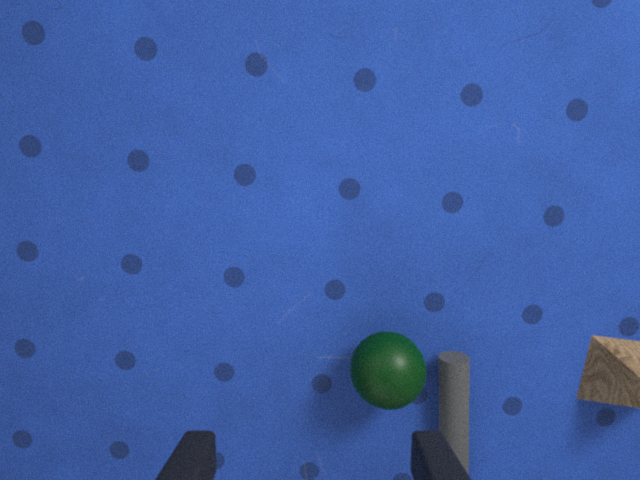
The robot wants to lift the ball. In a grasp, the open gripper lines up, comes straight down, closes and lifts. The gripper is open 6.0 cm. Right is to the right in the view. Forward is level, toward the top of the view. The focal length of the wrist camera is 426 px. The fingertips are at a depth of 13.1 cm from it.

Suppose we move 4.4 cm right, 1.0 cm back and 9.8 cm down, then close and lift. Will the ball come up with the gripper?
Yes.
